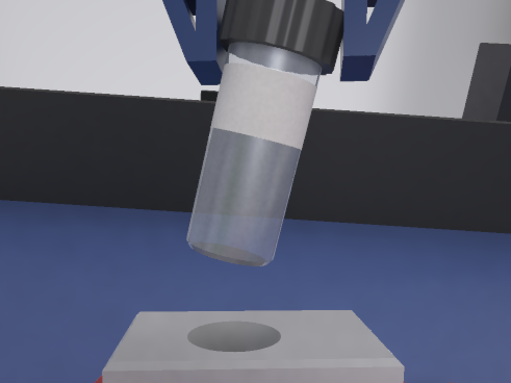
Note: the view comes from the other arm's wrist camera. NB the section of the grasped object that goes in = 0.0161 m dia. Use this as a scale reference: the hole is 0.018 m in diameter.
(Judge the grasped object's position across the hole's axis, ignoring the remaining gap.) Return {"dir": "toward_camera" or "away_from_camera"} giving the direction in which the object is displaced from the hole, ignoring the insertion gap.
{"dir": "toward_camera"}
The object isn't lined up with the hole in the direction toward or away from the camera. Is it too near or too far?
Too near
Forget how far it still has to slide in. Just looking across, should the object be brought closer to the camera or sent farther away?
farther away
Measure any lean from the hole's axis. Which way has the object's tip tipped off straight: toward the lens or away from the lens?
Away from the lens, by 2°.
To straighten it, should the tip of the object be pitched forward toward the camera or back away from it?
The tip should be pitched forward toward the camera.
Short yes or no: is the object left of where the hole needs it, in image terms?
Yes
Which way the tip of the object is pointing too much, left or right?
It points too much to the left.
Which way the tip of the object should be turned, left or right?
It should be turned to the right.
